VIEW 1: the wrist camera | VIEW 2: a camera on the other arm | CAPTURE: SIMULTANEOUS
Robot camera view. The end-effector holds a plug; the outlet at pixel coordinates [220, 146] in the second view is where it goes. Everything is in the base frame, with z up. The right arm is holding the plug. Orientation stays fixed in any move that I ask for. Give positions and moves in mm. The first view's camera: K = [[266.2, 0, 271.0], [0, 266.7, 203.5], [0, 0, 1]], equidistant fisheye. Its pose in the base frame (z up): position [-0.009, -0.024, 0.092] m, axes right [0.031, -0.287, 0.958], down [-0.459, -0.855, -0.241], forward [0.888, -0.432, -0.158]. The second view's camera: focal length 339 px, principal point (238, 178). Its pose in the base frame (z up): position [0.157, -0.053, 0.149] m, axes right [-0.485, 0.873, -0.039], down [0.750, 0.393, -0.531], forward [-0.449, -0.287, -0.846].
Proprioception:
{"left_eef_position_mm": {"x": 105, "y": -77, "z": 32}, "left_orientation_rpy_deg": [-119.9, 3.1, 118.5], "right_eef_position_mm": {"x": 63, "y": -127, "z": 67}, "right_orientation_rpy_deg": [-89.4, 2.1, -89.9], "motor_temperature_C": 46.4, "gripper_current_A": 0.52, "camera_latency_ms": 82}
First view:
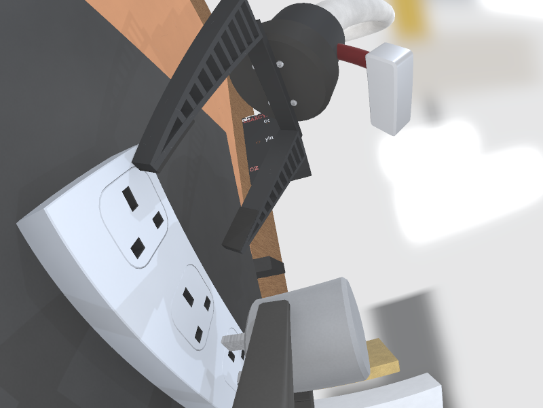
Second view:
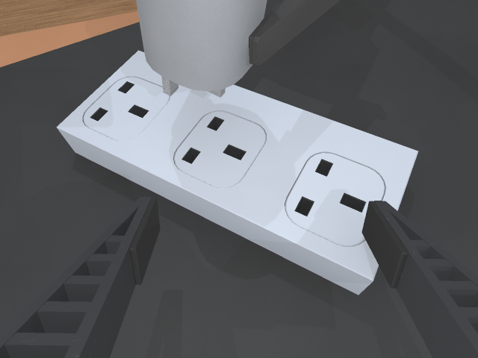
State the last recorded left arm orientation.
[-119.9, 3.1, 118.5]
